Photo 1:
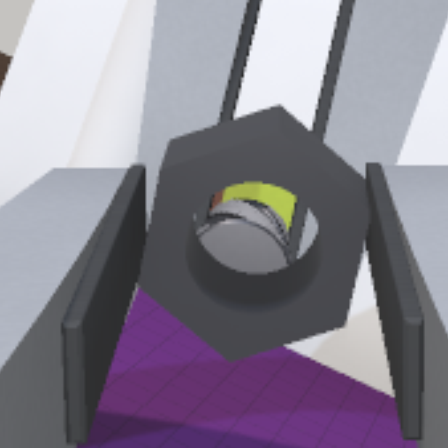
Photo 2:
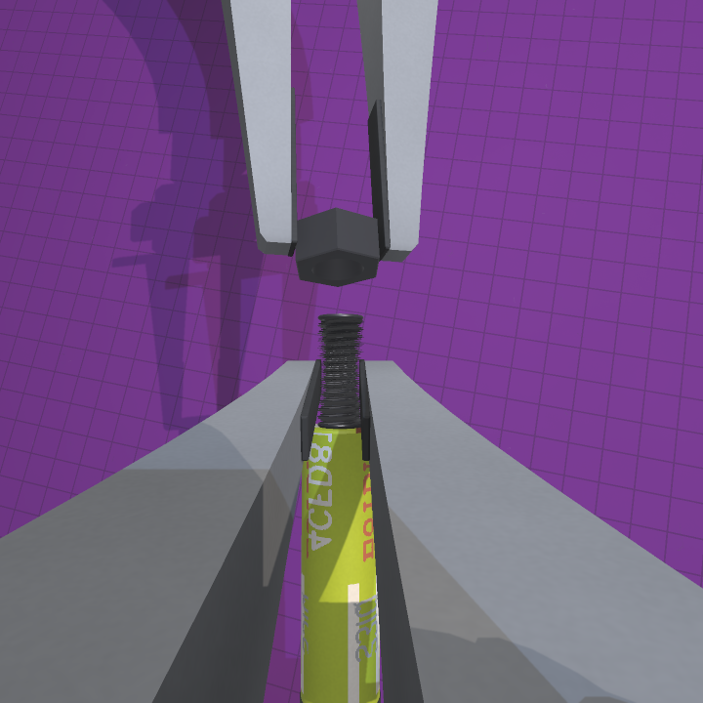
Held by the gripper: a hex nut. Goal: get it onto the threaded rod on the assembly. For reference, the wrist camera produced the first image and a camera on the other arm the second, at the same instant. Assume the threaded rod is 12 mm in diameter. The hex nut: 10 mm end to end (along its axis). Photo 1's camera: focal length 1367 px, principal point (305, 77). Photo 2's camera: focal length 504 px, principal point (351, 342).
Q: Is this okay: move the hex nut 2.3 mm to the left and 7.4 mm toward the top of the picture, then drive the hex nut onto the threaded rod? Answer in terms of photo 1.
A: No. That move goes the wrong way. Tilt the hex nut's tail end 13° toward the top of the picture, pivoting on its leading end. Move the hex nut 2.3 mm to the left and 7.4 mm toward the bottom of the picture. Then push it straight on.
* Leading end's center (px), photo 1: (256, 212)
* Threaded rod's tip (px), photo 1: (236, 275)
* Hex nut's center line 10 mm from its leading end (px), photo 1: (254, 248)
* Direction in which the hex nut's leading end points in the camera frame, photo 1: [-0.01, -0.22, 0.98]
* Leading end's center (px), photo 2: (337, 270)
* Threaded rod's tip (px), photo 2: (340, 315)
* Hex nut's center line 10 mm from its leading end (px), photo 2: (336, 232)
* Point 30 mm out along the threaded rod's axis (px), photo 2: (340, 199)
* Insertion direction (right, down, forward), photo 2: [0.00, 1.00, -0.05]
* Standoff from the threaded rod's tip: 10.2 mm
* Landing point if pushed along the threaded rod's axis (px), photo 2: (337, 312)
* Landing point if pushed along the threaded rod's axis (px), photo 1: (258, 204)
